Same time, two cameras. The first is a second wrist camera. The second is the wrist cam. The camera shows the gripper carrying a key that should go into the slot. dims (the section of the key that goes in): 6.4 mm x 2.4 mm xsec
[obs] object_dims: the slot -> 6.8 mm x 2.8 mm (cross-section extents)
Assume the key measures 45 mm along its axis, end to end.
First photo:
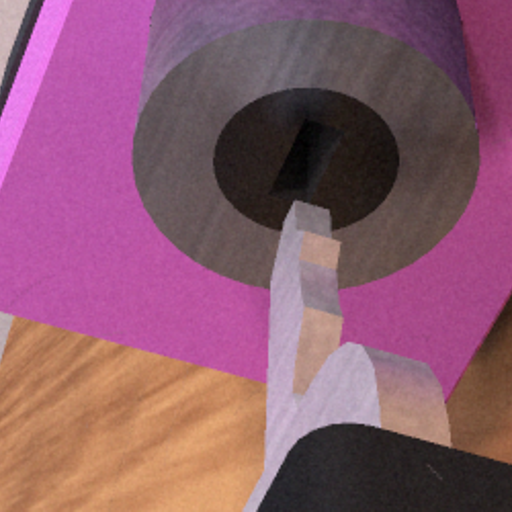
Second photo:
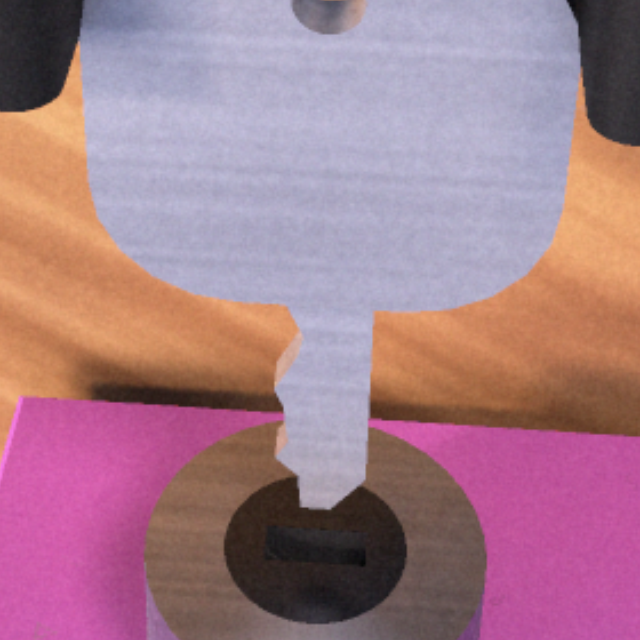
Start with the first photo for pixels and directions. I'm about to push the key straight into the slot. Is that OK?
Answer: Yes. It's lined up and straight, so slide it straight in.
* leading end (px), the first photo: [306, 215]
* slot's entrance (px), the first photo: [306, 162]
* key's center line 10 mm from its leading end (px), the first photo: [306, 336]
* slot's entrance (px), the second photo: [315, 546]
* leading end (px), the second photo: [316, 494]
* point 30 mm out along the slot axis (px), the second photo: [325, 200]
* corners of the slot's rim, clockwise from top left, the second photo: [266, 525], [366, 533], [365, 567], [263, 559]
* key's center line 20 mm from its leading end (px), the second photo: [322, 265]
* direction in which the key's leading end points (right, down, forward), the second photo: [-0.01, 0.85, 0.53]
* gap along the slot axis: 5.1 mm
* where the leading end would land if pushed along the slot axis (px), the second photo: [314, 546]
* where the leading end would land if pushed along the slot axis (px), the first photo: [306, 162]
